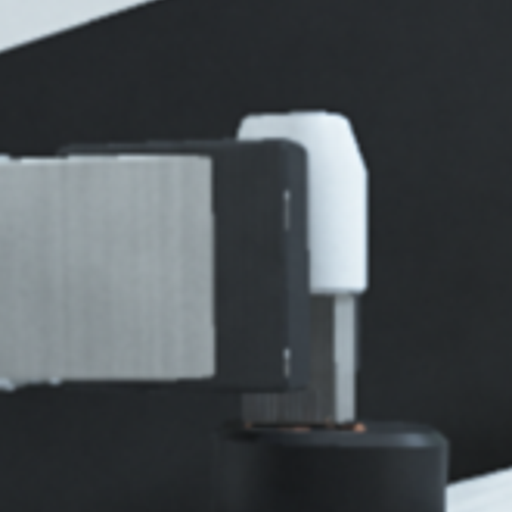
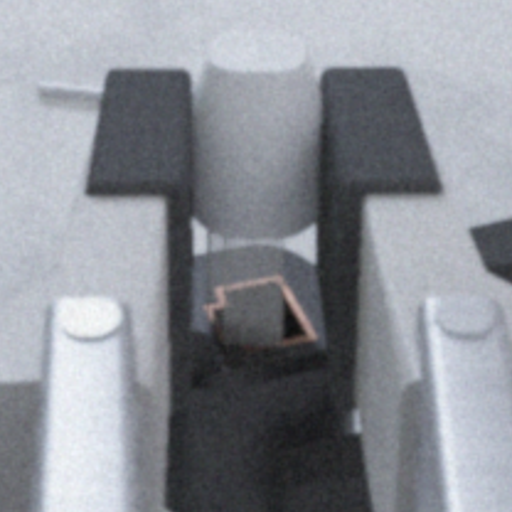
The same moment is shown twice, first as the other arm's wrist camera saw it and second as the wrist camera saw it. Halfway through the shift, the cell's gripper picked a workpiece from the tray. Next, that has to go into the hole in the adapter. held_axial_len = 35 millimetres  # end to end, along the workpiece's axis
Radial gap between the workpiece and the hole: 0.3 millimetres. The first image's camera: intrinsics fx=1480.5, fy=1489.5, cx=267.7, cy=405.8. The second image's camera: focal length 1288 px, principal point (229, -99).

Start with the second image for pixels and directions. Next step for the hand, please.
Turn the workpiece 20° counterclockwise, as seen from its back end. Move the workpiece 0.0011 m right and 0.0012 m farther from the camera. Then guide it straight in.
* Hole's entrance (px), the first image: (305, 426)
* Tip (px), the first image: (298, 422)
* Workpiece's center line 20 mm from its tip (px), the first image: (296, 249)
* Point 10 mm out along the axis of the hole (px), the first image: (307, 340)
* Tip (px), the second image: (254, 316)
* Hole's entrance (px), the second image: (264, 312)
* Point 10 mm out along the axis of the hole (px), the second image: (262, 239)
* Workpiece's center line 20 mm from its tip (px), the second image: (256, 167)
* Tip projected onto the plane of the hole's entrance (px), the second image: (254, 319)
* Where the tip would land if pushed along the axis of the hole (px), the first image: (297, 425)
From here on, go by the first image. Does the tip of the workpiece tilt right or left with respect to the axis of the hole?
Right
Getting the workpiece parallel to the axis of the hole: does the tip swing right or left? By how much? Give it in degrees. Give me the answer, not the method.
2° left
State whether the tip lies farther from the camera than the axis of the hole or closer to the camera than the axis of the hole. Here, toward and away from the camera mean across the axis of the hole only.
Farther
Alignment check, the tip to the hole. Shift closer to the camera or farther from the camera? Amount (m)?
0.0014 m closer
